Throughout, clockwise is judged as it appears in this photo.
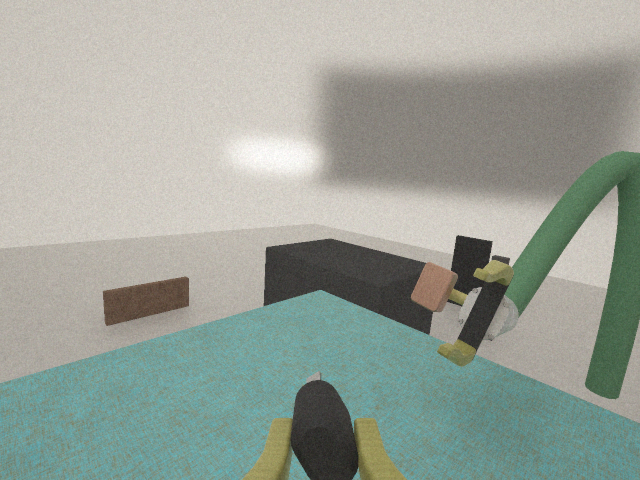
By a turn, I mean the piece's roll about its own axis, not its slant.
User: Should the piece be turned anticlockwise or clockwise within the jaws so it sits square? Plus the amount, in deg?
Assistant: 30 degrees clockwise

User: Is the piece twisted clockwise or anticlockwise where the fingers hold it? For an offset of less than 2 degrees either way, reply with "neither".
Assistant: anticlockwise
